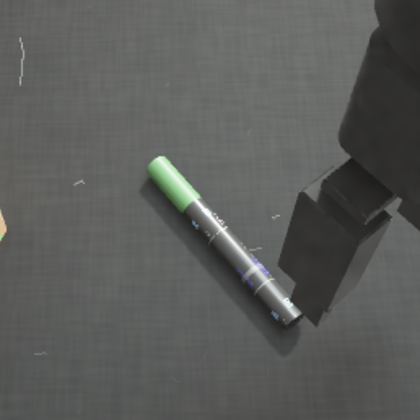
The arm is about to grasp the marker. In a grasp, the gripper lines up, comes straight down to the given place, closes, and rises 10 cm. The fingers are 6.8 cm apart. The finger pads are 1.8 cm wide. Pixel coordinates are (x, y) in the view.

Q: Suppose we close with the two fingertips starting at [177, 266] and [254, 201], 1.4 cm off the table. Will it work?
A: No
